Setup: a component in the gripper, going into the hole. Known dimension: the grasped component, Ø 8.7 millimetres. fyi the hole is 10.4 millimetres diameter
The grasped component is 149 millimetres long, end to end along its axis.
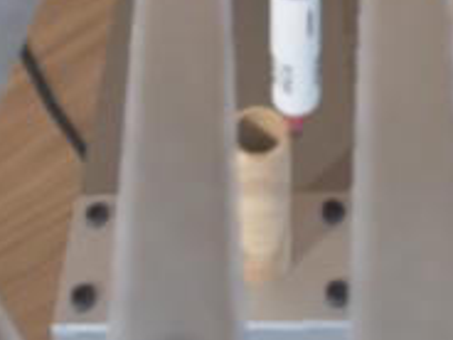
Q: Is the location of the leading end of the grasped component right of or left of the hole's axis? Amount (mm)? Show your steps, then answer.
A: Leading end at (296, 136), hole at (257, 132)
Gap along the axis ≈ 2.9 mm
Pushed straight in, it lands at (296, 146)
Its miss has a component of 38.0 px right
Scale that way ≈ 4.98 px/mm
Offset = 38.0 / 4.98 = 7.6 mm
So: Right, 7.6 mm
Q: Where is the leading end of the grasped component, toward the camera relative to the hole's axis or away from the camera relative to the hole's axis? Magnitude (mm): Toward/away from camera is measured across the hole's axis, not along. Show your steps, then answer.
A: Leading end at (296, 136), hole at (257, 132)
Gap along the axis ≈ 2.9 mm
Pushed straight in, it lands at (296, 146)
Its miss has a component of 15.2 px toward the camera
Scale that way ≈ 4.28 px/mm
Offset = 15.2 / 4.28 = 3.6 mm
So: Toward, 3.6 mm
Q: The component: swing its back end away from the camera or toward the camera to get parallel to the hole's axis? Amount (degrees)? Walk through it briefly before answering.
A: If it were straight, the component would be seen about 39° from end-on
It's seen about 39° from end-on
Its back end leans 39 - 39 = 0°
So: 0°
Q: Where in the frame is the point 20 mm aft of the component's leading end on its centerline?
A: (295, 62)
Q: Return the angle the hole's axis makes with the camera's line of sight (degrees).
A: 39°
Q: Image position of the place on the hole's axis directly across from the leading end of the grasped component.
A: (257, 122)
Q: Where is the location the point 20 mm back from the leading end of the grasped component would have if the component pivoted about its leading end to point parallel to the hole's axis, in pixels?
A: (295, 62)
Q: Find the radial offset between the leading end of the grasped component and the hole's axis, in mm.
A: 8.4 mm
